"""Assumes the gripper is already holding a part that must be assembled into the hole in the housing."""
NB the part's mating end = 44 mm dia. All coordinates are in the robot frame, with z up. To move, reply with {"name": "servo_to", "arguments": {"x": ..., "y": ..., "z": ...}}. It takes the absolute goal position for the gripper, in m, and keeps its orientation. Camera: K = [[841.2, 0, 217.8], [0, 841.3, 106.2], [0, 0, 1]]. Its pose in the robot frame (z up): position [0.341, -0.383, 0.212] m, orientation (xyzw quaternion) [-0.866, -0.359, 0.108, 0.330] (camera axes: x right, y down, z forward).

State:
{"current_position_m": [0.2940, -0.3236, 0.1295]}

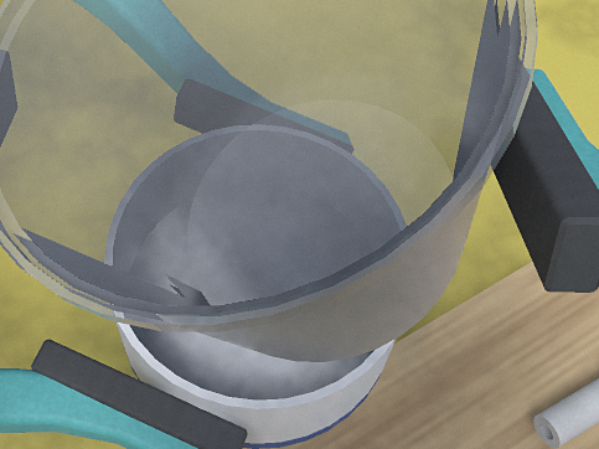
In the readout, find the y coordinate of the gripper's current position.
-0.3236 m

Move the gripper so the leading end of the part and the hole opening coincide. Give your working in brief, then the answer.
Now at [0.2940, -0.3236, 0.1295]
Move by [-0.0065, -0.0049, -0.0119]
x: 0.2940 - 0.0065 = 0.2875
y: -0.3236 - 0.0049 = -0.3285
z: 0.1295 - 0.0119 = 0.1176
=> {"name": "servo_to", "arguments": {"x": 0.2875, "y": -0.3285, "z": 0.1176}}
